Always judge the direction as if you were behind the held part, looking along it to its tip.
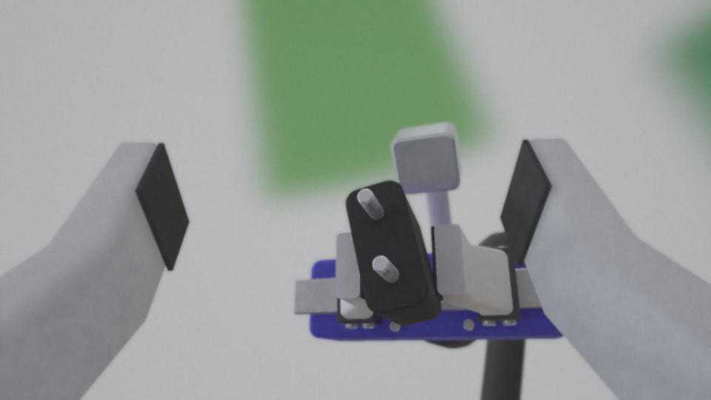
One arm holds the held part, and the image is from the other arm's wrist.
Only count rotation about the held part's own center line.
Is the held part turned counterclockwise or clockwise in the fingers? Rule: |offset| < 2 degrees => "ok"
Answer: clockwise
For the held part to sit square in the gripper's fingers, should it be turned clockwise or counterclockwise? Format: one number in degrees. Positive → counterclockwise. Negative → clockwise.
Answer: 12
